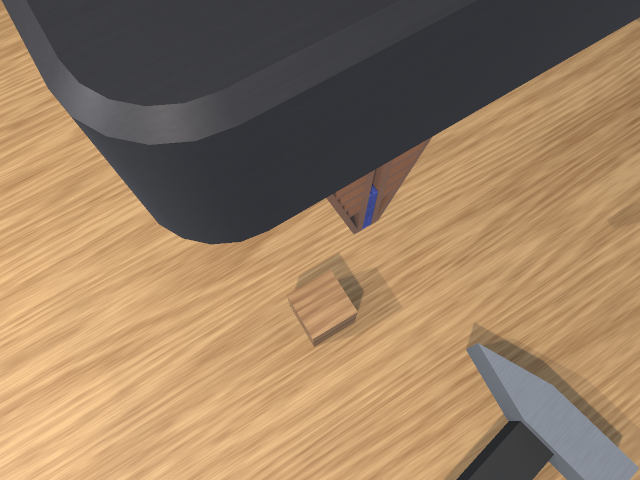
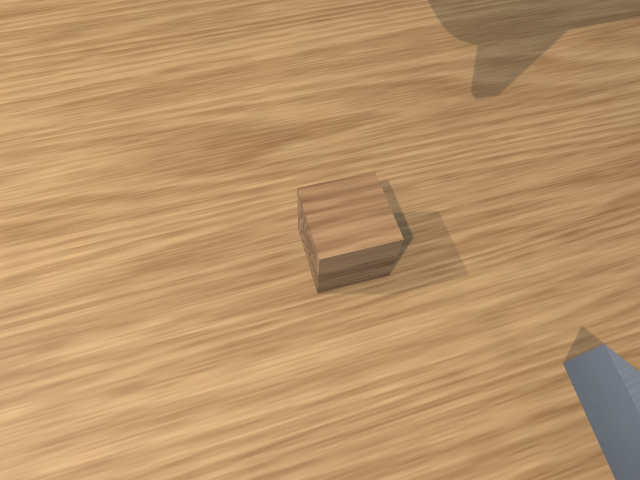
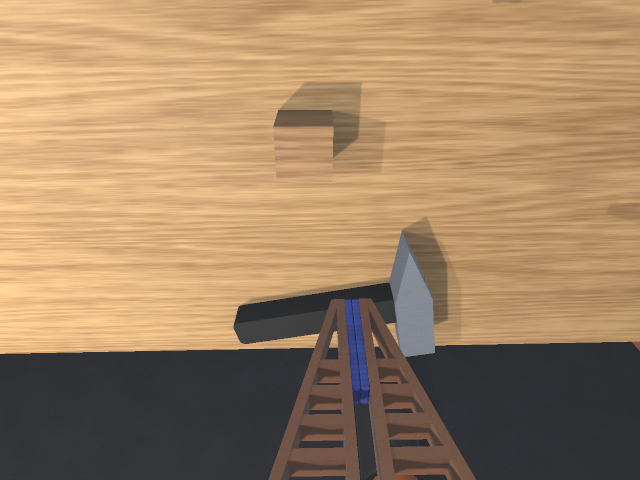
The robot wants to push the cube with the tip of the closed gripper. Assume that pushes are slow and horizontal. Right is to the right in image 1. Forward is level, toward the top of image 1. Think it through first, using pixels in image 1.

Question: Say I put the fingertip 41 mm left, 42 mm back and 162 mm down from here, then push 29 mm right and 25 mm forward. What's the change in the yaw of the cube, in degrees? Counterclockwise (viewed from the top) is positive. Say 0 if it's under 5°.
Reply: Center of mass: (322, 309)
Path: (291, 359) to (330, 325)
Looking along the push, its line passes 12 mm right of the center of mass.
Pushing on the right turns it counterclockwise.
Answer: 50
